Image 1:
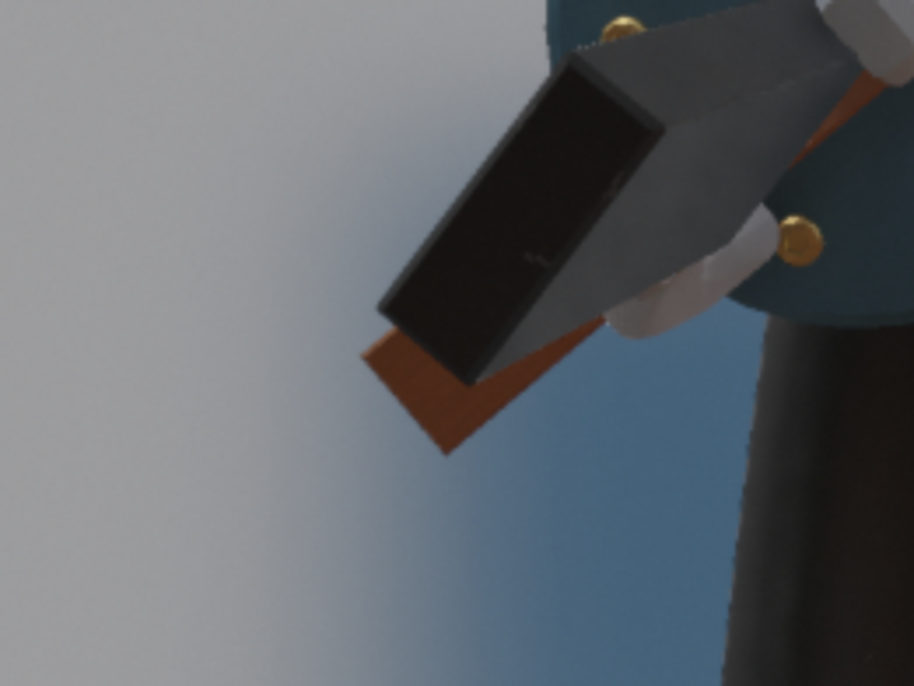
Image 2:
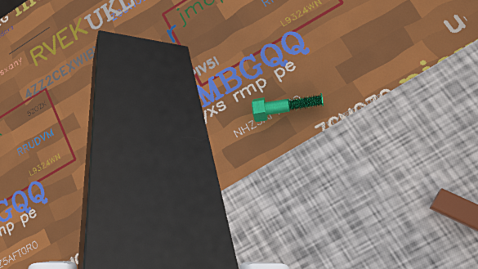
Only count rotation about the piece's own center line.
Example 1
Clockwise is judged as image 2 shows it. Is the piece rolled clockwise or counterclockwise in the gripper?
clockwise
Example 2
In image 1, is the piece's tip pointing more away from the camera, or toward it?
toward
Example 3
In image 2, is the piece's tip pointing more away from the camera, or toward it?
away
